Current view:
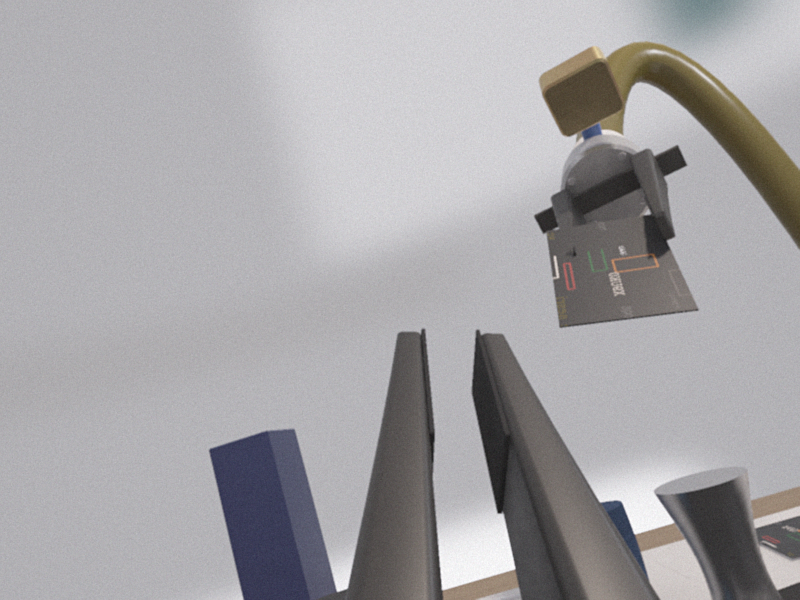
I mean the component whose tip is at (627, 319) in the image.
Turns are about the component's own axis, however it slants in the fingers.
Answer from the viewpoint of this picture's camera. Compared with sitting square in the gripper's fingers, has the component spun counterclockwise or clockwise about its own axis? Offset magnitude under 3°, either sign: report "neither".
clockwise
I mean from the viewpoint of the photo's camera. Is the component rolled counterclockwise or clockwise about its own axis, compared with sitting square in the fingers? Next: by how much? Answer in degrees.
19° clockwise
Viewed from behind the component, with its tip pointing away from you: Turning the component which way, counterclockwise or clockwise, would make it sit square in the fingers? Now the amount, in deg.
19° clockwise
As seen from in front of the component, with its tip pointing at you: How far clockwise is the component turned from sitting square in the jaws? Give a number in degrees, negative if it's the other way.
19
